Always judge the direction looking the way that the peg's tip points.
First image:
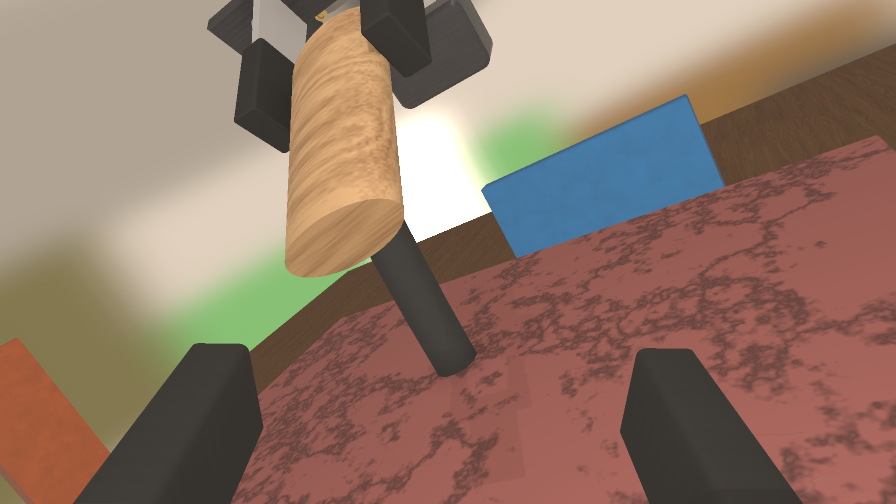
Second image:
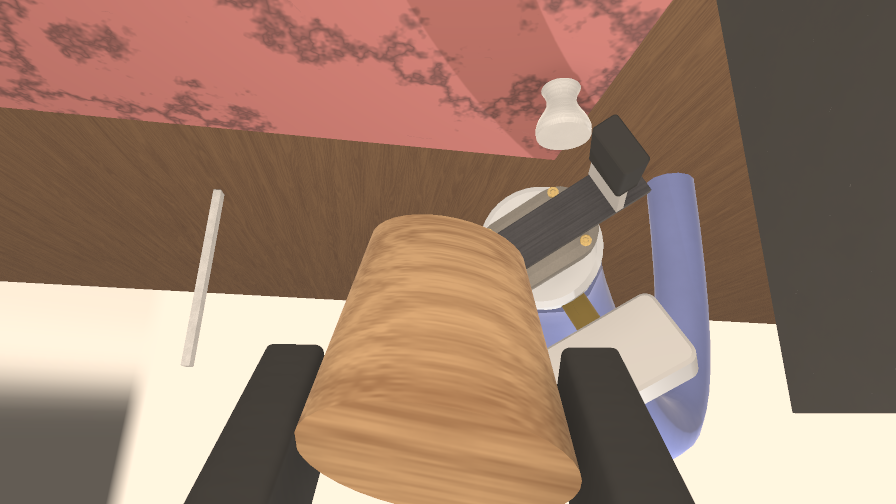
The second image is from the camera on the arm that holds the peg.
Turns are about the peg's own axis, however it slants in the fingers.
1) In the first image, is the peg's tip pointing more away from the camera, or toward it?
toward
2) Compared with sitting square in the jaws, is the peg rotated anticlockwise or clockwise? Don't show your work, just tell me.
clockwise
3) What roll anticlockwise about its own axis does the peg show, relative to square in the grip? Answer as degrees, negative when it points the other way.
-13
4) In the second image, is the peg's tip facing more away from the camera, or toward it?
away
